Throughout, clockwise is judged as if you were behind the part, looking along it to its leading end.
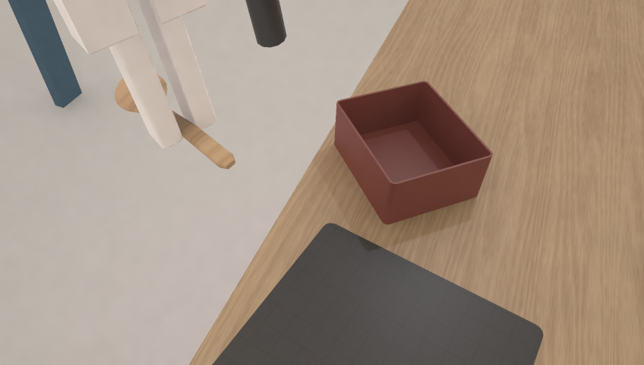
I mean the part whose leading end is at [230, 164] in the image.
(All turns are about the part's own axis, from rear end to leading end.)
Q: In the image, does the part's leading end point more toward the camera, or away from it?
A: Toward
